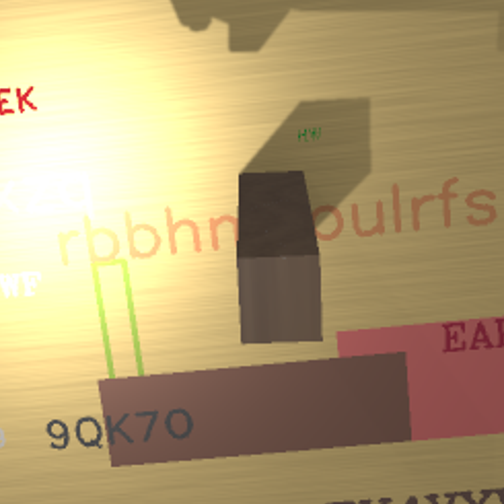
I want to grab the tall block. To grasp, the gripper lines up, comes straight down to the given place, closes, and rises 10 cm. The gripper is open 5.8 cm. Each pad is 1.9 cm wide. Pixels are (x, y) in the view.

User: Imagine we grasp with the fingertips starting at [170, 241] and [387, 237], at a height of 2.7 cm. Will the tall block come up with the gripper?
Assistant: Yes
